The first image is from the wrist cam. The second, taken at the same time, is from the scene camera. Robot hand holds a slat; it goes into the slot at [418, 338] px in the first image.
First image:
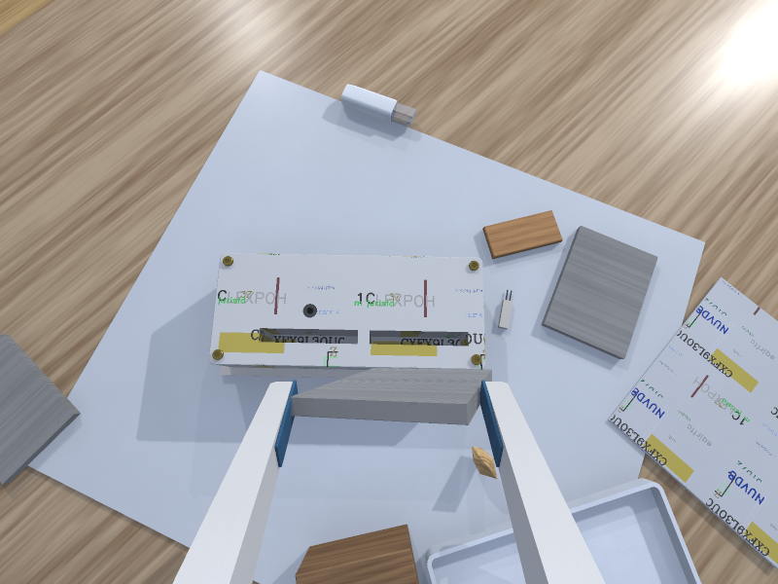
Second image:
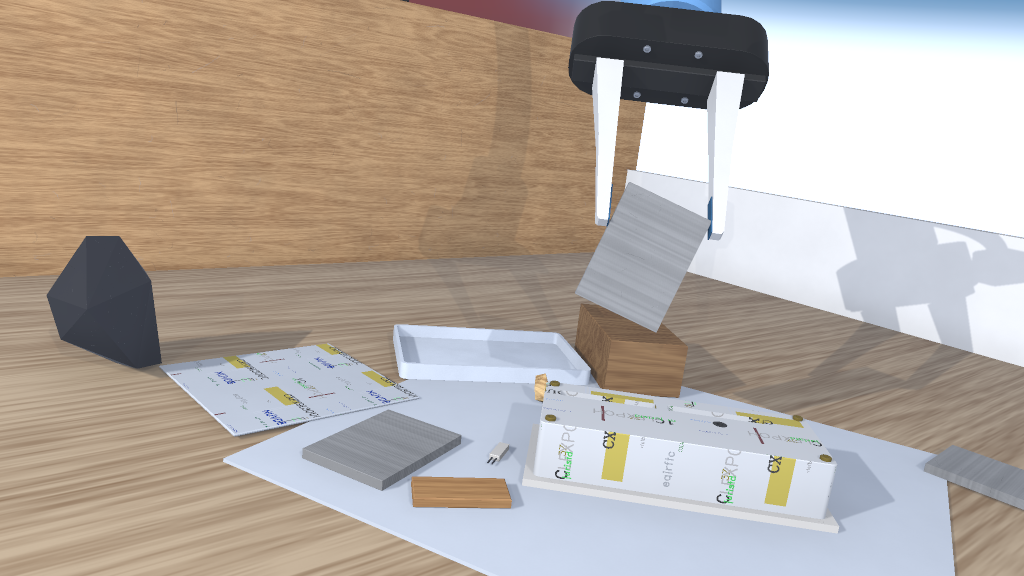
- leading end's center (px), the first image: (430, 374)
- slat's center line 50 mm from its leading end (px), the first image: (398, 394)
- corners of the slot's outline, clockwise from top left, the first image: (369, 330), (468, 332), (468, 346), (369, 344)
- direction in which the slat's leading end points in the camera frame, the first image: [0.32, 0.05, 0.95]
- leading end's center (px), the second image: (615, 312)
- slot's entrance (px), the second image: (608, 399)
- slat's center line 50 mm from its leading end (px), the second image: (651, 238)
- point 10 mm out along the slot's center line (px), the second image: (610, 383)
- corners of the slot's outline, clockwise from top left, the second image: (561, 390), (655, 403), (656, 408), (560, 394)
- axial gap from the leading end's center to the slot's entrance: 47.6 mm
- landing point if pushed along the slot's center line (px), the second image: (604, 385)
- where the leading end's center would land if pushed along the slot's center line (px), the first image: (422, 377)

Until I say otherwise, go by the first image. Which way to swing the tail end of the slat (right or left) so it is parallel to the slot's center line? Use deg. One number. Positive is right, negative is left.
+18

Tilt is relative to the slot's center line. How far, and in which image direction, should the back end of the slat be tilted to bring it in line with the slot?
18° to the right

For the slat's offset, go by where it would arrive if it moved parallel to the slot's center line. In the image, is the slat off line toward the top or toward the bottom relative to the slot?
Toward the bottom

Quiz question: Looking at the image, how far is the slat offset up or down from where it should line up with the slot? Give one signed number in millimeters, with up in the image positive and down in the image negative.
-22.4 mm

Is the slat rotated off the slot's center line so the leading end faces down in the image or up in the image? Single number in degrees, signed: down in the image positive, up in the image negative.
-10

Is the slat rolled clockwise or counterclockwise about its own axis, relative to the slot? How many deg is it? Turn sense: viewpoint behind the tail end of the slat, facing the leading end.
counterclockwise, 1°
